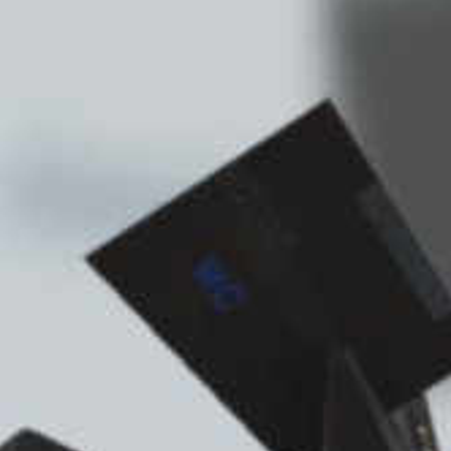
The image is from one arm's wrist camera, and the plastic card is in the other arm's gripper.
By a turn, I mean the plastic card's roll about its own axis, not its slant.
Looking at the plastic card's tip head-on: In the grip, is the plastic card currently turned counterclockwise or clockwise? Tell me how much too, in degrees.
Counterclockwise, 15°
